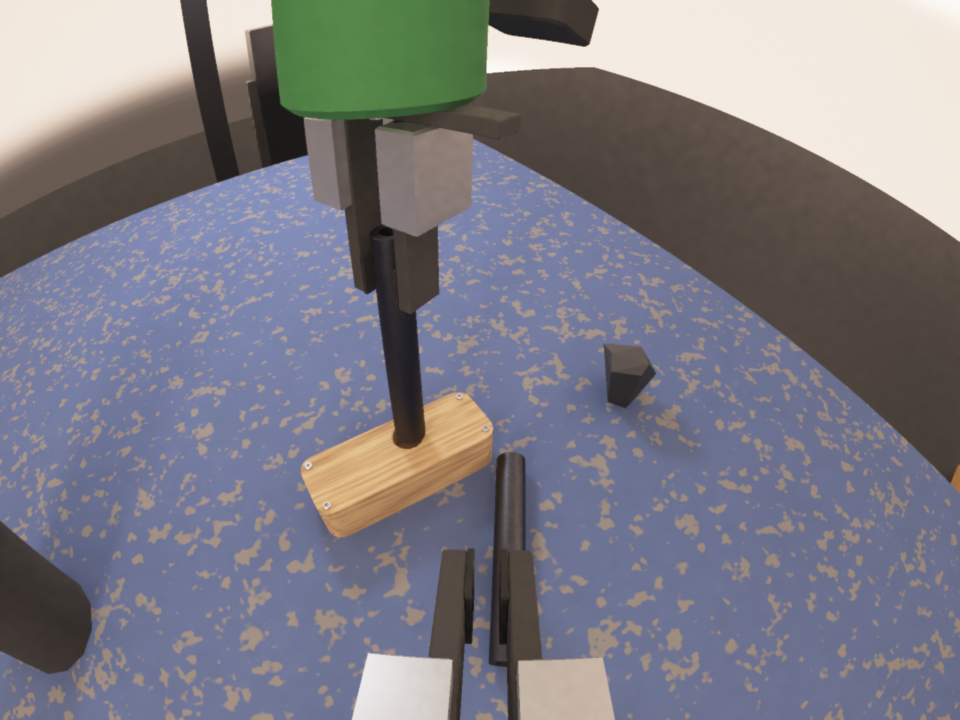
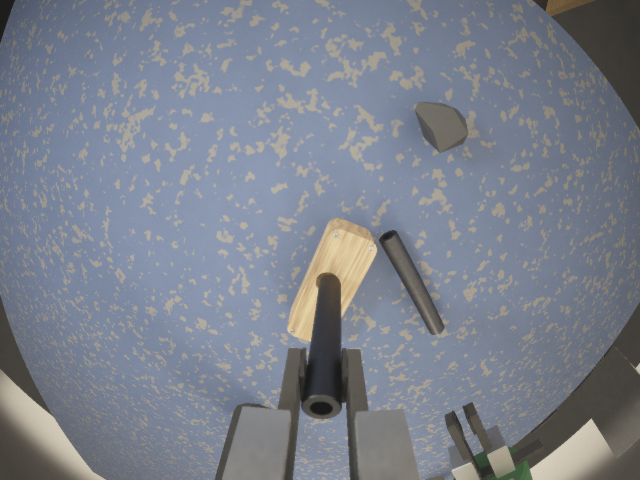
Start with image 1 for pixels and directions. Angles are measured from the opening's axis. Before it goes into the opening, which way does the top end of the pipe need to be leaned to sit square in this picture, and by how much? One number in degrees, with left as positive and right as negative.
2°

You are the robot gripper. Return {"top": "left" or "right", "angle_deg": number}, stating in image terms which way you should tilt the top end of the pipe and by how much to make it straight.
{"top": "left", "angle_deg": 2}

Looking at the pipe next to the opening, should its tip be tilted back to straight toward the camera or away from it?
Its tip should be tilted back away from the camera.

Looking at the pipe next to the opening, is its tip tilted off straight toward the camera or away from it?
Its tip is tilted off toward the camera.

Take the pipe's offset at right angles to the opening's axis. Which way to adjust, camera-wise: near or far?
Far.

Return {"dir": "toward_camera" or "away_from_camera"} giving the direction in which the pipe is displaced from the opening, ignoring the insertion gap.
{"dir": "toward_camera"}

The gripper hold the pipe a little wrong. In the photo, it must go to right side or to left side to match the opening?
Left side

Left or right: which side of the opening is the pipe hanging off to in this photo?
right
